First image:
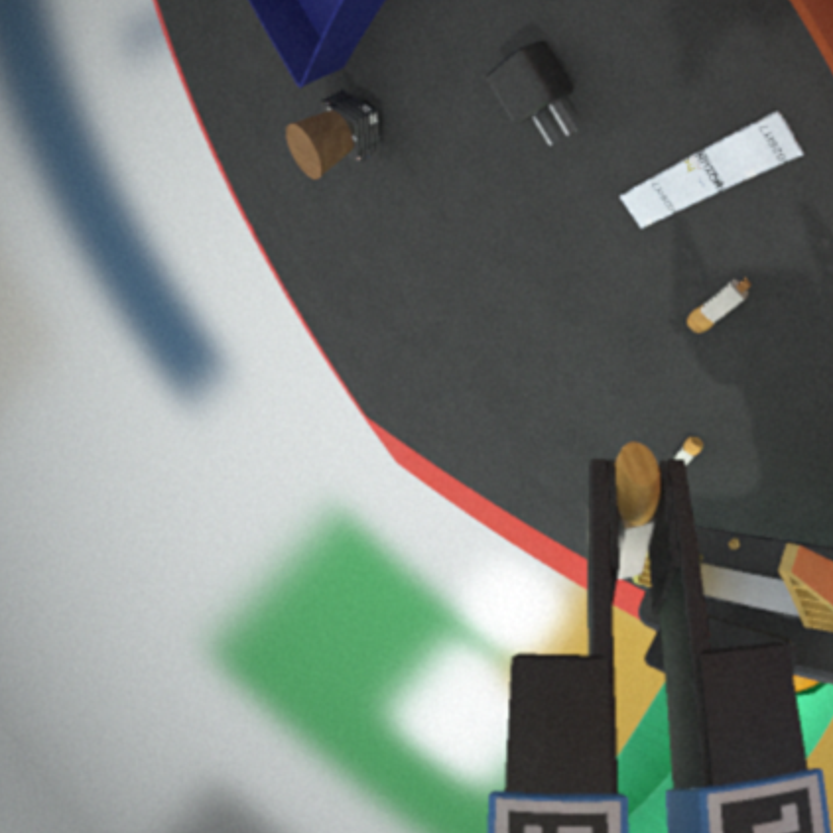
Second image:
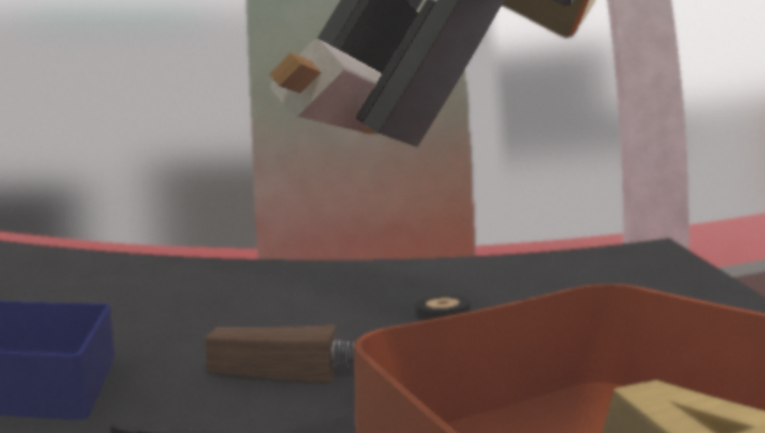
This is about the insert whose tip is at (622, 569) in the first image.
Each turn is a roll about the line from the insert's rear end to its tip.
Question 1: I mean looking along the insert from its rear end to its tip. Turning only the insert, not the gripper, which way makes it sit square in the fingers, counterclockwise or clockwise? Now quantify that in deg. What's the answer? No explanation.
Clockwise, 15°
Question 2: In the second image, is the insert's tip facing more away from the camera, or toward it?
Toward
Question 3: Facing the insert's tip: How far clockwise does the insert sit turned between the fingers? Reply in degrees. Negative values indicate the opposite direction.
15
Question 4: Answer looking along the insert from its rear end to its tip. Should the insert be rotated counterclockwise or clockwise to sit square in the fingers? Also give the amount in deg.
Clockwise, 15°
